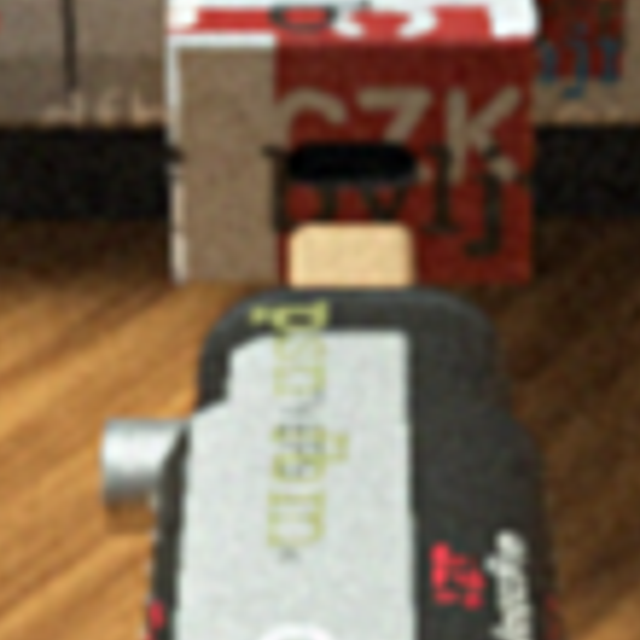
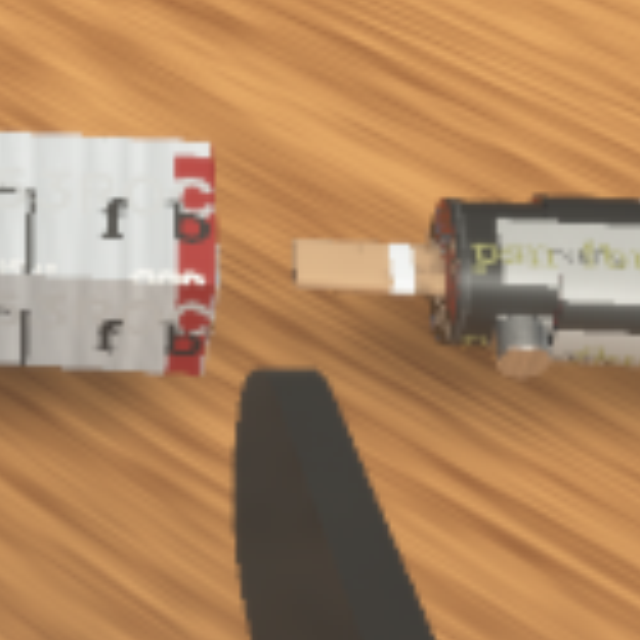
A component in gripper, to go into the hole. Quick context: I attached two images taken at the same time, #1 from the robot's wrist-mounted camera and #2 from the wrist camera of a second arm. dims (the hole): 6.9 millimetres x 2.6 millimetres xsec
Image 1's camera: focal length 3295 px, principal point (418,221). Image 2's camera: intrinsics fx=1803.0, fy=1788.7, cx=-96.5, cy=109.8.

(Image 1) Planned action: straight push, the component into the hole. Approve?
Yes. It's lined up and straight, so push it straight in.
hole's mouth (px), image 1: (351,163)
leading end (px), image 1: (352,242)
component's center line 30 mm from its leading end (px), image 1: (354,575)
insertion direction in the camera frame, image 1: [-0.02, -0.48, 0.88]
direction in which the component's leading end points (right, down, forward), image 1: [-0.02, -0.48, 0.88]
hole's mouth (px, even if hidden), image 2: (208,258)
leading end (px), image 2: (293,262)
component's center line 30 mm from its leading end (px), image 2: (586,279)
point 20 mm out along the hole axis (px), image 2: (402,269)
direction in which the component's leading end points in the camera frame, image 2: [-1.00, -0.05, 0.07]
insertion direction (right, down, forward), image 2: [-1.00, -0.05, 0.07]
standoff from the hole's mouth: 8.8 mm
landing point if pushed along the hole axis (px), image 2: (208,258)
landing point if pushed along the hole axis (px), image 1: (351,163)
